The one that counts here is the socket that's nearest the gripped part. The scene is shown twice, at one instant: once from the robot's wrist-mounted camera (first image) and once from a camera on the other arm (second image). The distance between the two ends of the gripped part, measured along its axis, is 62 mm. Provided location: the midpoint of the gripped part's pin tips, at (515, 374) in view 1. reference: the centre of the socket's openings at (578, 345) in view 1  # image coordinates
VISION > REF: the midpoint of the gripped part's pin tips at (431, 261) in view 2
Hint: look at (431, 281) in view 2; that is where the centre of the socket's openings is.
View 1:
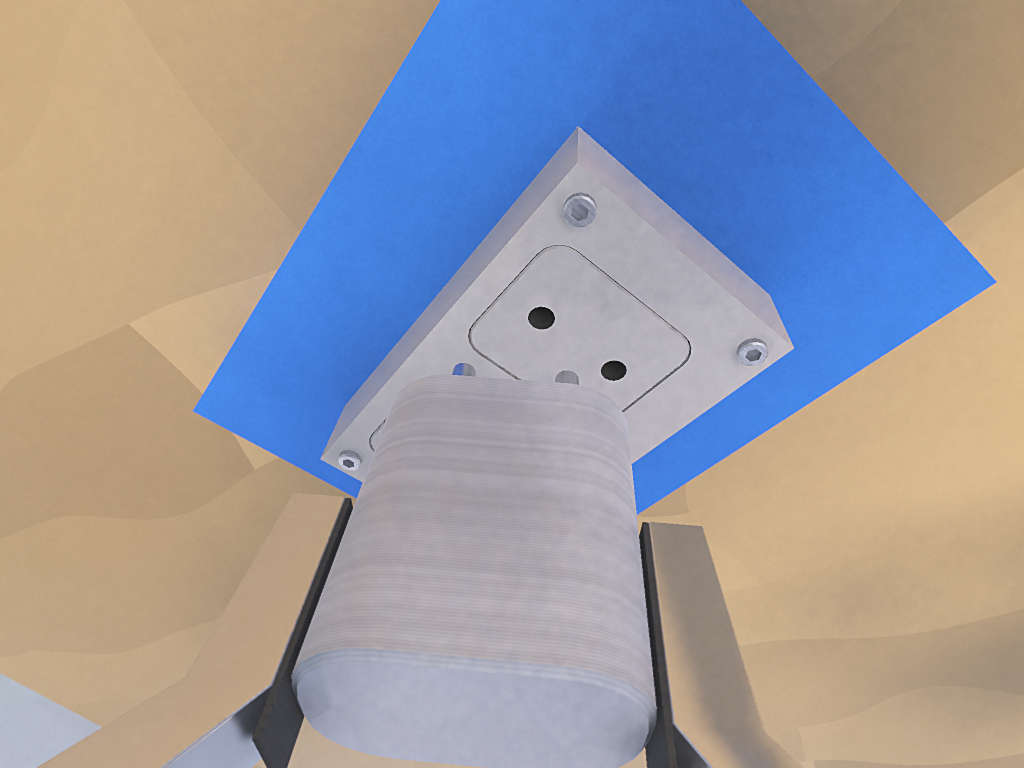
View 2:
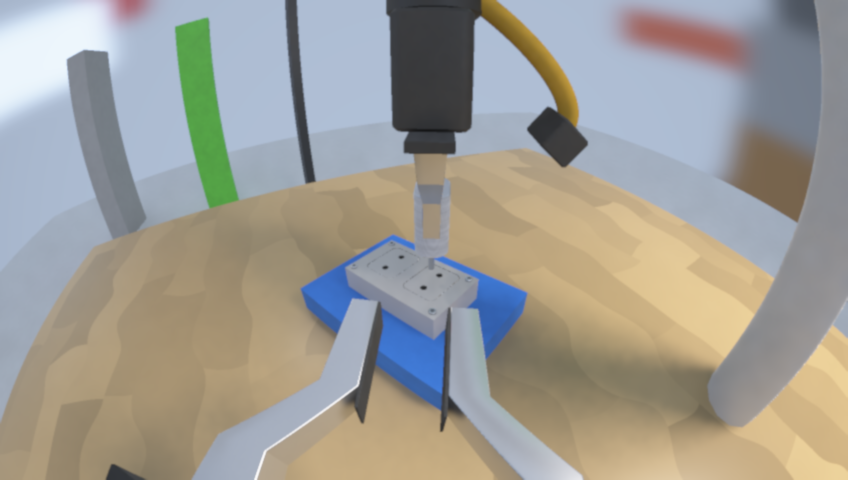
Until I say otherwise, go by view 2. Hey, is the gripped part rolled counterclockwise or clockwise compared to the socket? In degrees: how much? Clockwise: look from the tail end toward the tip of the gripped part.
counterclockwise, 36°
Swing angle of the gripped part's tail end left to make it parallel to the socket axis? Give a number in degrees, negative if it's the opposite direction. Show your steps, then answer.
Tip at (431, 261)
10 mm back along its center line: (431, 250)
If it were straight, that would be at (431, 250)
The difference has a component of 0.2 px right
At about 1.33 px/mm, that's 0.2 / 1.33 = 0.2 mm
Its tail end leans asin(0.2 / 10) = 1° that way, so its tip points left
Answer: 1
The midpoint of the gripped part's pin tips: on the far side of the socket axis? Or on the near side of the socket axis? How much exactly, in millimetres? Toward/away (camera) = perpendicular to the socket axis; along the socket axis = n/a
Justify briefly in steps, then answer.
View 2: tip at (431, 261), socket at (431, 281)
View 1: tip at (515, 374), socket at (578, 345)
Let g be the gap along the axis, d the offset away from view 2's camera, and s the offset to the right in view 2
s ≈ 0.2 mm
In view 2 it looks 15.4 mm out along the axis: 0.78 g + 0.63 d = 15.4
In view 1 it looks -11.5 mm across the axis (right is positive): -1.0 d + 0.04 s = -11.5
Solving: g = 10.4 mm, d = 11.5 mm
Answer: far side, 11.5 mm
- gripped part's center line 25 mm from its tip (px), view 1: (503, 472)
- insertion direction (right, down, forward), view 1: [0.09, -0.62, 0.78]
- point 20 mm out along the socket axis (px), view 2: (431, 259)
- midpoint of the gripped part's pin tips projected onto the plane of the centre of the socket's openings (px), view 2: (431, 272)
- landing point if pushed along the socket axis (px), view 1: (520, 342)
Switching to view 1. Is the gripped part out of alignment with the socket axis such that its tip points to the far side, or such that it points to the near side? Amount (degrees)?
far side, 1°
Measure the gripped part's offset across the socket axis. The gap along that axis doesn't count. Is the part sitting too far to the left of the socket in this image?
Yes
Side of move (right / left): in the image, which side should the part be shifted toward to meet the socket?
Right
